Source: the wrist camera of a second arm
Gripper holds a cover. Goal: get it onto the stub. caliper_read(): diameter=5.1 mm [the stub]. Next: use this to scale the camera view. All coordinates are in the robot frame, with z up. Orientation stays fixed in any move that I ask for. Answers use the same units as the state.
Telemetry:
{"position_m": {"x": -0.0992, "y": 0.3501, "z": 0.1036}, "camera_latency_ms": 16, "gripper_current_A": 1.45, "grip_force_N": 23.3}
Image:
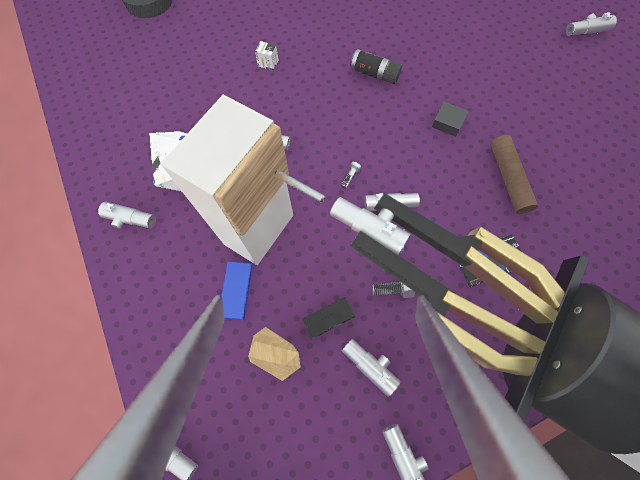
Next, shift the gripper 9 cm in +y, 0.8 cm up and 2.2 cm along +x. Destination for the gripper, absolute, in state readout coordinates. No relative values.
{"x": -0.0772, "y": 0.4401, "z": 0.1116}
